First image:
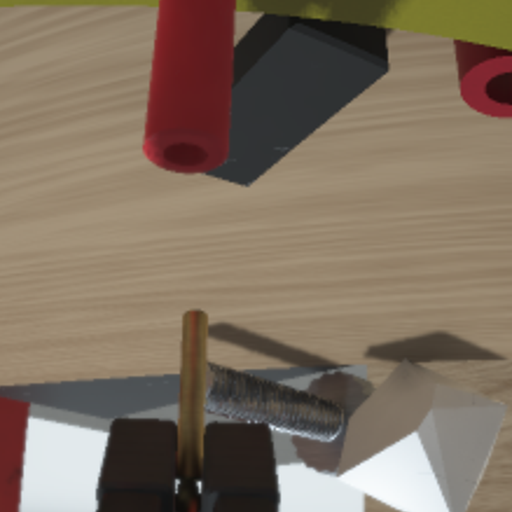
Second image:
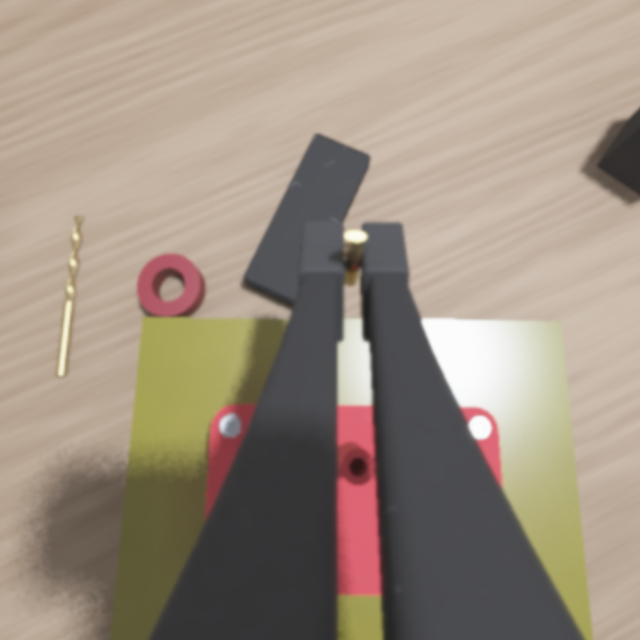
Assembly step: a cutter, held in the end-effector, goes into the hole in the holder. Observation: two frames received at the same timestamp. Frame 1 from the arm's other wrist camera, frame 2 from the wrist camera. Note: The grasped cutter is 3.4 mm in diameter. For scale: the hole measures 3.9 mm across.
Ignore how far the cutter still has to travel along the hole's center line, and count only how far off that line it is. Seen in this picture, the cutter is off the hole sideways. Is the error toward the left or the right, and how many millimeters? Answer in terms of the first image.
Toward the right, 2.3 mm
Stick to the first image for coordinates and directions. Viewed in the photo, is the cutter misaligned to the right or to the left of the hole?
Right
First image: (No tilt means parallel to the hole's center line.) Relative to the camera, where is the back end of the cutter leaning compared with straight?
Toward the camera
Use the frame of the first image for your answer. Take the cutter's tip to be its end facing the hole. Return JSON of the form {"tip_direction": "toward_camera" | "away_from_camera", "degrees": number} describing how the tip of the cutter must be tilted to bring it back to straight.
{"tip_direction": "toward_camera", "degrees": 2}
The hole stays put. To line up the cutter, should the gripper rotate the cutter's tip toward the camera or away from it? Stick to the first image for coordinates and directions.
Rotate the tip 2° toward the camera.
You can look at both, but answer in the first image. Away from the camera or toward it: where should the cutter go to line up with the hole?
Toward it
